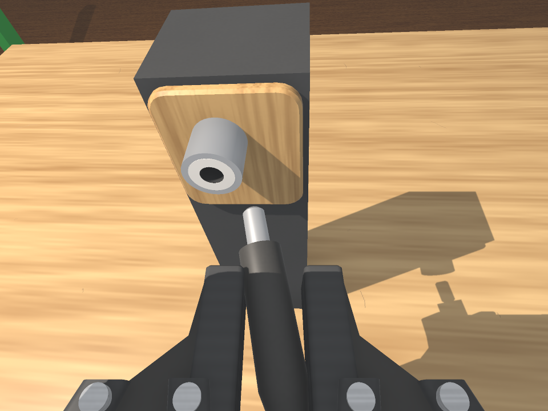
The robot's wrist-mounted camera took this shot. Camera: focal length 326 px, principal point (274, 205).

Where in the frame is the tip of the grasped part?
(253, 210)
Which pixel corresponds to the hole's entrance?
(211, 175)
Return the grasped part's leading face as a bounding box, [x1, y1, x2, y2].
[245, 206, 260, 214]
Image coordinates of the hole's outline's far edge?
(211, 182)
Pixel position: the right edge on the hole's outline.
(223, 177)
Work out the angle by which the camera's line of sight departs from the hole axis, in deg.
50°
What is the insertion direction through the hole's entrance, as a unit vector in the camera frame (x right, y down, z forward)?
[0.06, -0.80, 0.59]
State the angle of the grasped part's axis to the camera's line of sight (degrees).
60°
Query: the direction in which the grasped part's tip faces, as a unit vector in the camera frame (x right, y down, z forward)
[-0.18, -0.85, 0.50]
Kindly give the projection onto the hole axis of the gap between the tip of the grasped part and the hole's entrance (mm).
2 mm
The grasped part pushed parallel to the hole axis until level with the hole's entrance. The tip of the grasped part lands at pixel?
(253, 203)
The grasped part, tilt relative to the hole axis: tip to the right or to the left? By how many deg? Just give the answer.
Left, 15°
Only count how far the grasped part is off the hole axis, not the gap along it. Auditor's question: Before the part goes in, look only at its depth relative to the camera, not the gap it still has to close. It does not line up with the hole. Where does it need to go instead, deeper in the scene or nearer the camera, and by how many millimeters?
Nearer the camera, 8 mm
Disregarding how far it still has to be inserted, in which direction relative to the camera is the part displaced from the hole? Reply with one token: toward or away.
away
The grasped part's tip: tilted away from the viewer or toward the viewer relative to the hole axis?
Toward
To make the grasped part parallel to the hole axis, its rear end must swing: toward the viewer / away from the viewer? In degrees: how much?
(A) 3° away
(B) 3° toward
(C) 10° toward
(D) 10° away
B
